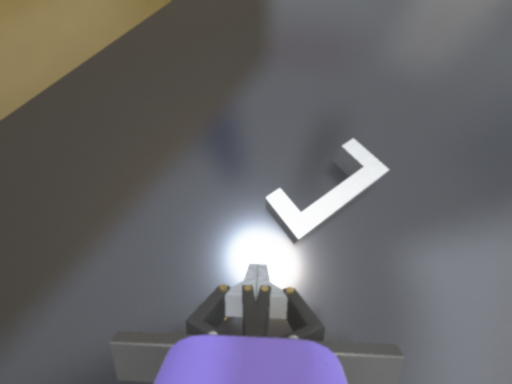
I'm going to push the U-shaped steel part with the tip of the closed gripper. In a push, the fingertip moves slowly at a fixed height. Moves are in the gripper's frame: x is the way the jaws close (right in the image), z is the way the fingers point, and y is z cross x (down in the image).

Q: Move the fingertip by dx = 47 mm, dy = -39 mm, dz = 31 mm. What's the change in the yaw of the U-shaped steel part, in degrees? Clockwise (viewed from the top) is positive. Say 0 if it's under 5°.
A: 0
